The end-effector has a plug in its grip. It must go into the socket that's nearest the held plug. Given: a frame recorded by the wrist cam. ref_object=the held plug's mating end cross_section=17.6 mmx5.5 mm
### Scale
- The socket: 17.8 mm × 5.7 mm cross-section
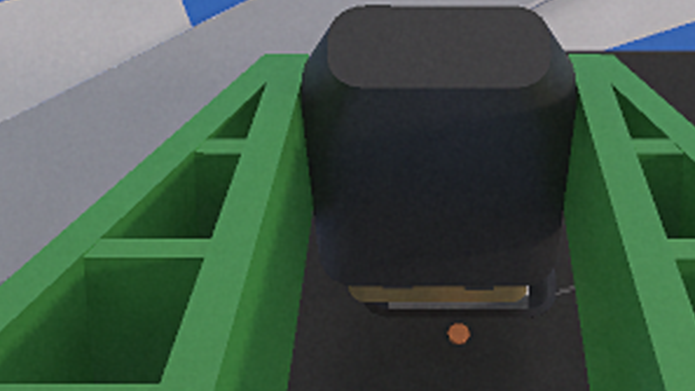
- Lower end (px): [438, 278]
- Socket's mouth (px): [458, 283]
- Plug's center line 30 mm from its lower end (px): [438, 109]
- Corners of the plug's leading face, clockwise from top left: [349, 253], [527, 253], [528, 303], [347, 303]
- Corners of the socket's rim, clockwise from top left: [369, 258], [546, 258], [548, 309], [368, 309]
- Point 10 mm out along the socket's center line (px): [459, 234]
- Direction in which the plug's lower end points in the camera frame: [-0.01, 0.52, 0.86]
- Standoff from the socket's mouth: 3.0 mm
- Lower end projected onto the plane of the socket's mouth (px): [438, 292]
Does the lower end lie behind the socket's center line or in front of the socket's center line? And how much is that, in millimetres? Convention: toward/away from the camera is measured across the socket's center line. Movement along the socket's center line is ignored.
In front, 1.1 mm
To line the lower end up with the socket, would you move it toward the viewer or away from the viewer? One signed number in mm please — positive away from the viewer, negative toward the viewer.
1.1
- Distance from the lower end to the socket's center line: 2.3 mm
